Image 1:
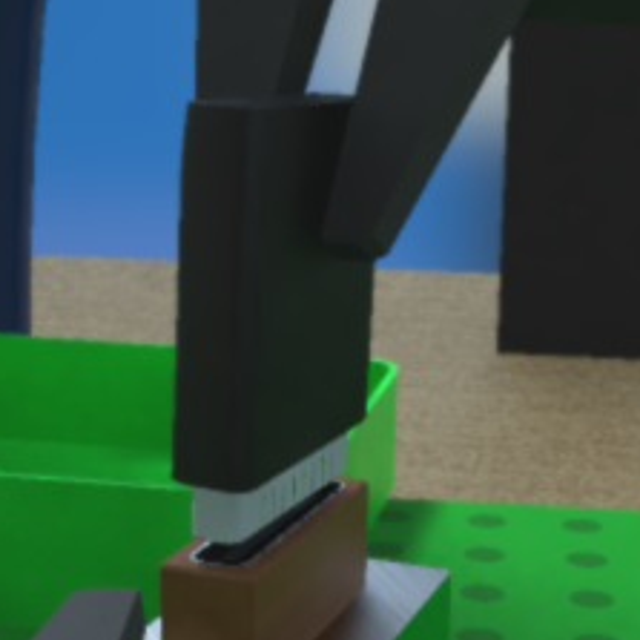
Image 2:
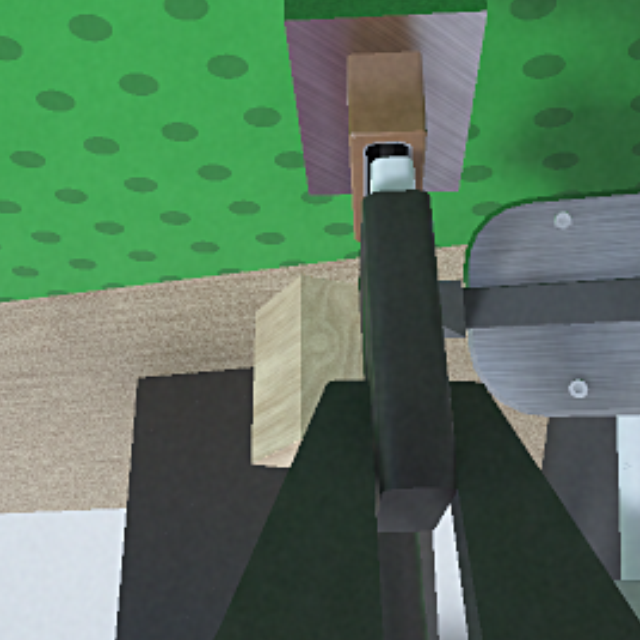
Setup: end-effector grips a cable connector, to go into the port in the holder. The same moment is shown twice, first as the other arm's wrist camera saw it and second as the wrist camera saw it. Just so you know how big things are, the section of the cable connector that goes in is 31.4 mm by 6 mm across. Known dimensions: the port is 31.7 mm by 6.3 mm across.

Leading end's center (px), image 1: [274, 500]
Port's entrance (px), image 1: [273, 518]
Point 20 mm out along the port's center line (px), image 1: [275, 351]
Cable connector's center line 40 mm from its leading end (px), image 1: [289, 158]
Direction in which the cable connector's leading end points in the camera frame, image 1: [-0.06, 0.98, 0.20]
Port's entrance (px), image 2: [386, 194]
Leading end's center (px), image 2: [387, 206]
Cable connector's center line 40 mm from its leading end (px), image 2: [407, 463]
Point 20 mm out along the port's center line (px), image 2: [391, 313]
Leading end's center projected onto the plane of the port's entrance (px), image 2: [387, 193]
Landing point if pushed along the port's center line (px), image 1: [274, 518]
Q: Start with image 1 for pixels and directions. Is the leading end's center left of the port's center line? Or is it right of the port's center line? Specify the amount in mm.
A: Right, 0.1 mm
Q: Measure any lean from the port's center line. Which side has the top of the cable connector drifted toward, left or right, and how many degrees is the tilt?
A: Right, 2°
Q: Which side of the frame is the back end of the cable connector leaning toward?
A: Right
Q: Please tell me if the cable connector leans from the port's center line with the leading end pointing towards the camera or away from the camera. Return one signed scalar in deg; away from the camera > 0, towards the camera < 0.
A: 0
